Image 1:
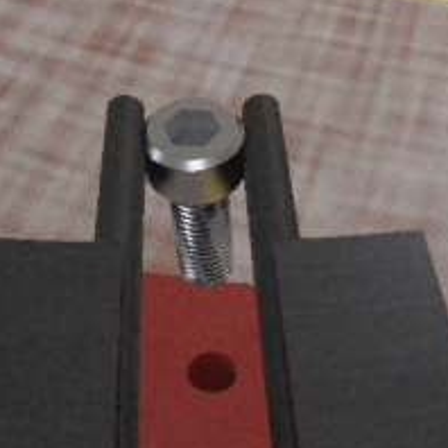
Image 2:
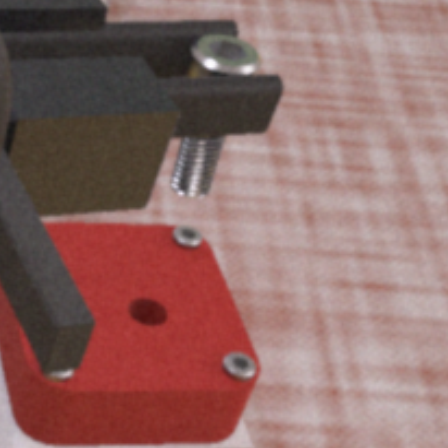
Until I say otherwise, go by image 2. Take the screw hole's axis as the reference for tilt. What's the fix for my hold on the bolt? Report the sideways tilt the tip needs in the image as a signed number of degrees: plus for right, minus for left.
-2.2°
